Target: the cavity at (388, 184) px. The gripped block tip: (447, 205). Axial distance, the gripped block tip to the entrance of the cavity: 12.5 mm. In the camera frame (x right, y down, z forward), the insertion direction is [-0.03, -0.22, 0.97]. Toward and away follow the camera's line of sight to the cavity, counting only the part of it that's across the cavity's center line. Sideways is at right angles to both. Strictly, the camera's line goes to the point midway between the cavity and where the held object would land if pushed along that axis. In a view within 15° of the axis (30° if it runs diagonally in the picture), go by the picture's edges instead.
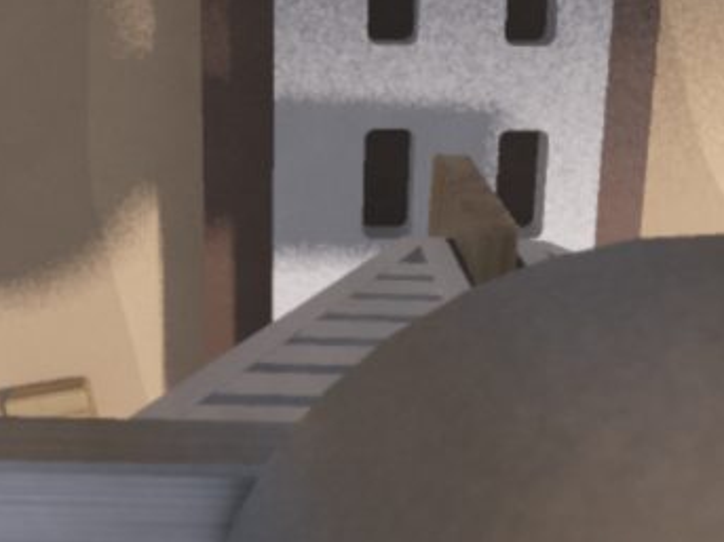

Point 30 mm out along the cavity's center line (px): (410, 252)
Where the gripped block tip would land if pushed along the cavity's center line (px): (435, 181)
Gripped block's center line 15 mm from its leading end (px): (466, 243)

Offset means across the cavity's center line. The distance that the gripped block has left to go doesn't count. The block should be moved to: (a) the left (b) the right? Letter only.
a

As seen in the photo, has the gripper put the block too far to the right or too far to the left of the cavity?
It has put it too far to the right.
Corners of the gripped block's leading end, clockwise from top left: (436, 157), (466, 158), (458, 252), (429, 251)
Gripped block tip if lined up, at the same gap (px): (396, 209)
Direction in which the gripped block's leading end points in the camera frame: [-0.04, -0.24, 0.97]
